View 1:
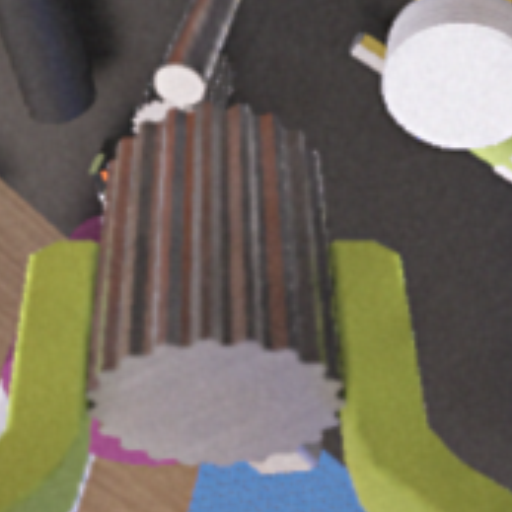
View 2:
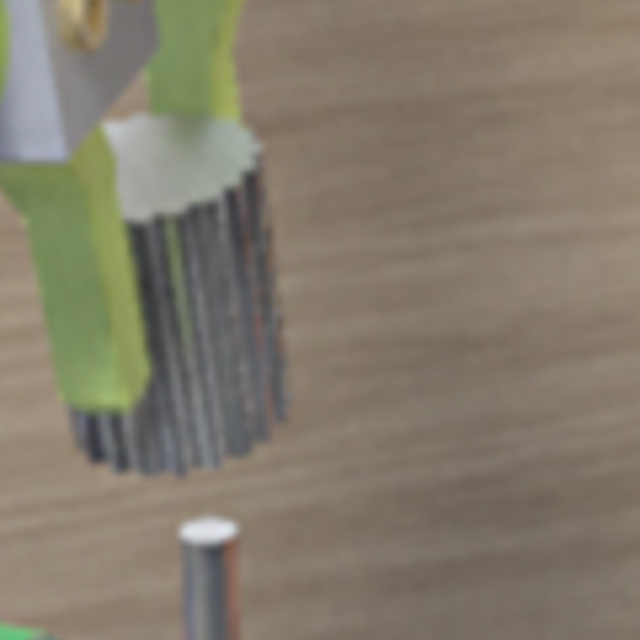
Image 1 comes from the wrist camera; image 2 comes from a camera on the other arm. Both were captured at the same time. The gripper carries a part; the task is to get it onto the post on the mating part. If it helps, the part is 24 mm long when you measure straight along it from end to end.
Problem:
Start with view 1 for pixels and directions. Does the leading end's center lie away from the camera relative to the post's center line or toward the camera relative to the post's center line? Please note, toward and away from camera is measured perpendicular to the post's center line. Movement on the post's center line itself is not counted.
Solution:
toward
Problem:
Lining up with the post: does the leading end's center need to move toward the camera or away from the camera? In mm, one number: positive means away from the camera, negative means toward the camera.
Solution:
2.6
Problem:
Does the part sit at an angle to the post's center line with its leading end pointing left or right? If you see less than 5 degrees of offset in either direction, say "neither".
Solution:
left
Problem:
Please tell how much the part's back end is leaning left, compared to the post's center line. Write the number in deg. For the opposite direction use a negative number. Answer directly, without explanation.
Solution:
-13
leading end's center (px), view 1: [214, 182]
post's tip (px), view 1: [179, 85]
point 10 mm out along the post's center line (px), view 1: [152, 151]
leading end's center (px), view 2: [181, 416]
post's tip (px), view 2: [208, 530]
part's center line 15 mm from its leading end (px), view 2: [156, 261]
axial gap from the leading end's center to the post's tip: 13.3 mm
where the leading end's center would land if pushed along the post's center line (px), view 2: [187, 558]
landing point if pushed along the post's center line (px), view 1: [245, 90]
